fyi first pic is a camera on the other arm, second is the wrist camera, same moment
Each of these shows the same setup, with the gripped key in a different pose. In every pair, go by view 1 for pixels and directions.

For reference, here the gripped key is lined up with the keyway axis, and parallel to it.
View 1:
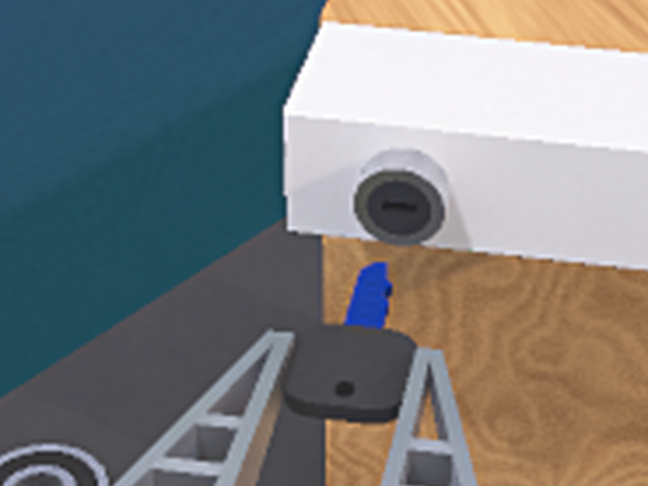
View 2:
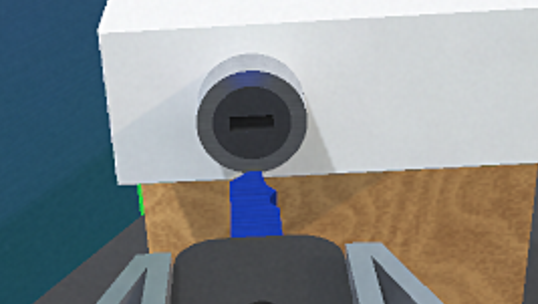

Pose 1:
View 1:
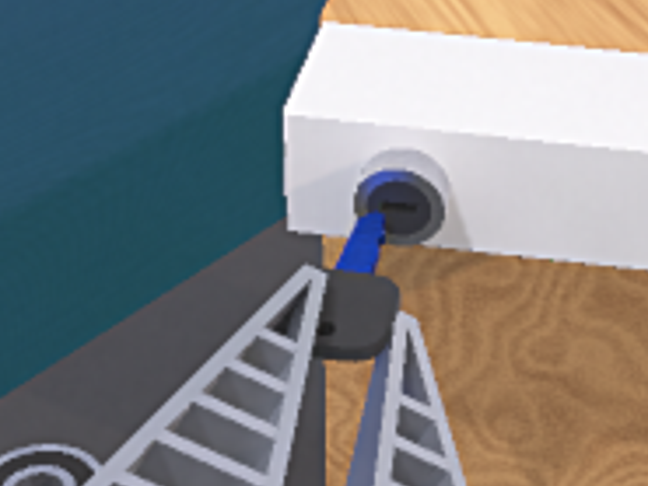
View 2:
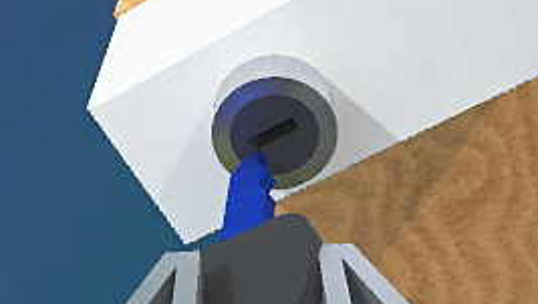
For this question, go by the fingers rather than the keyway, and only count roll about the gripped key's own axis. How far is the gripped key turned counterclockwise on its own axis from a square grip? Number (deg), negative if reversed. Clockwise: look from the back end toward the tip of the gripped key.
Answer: 29.8
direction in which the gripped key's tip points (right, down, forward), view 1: [0.21, -0.60, 0.77]
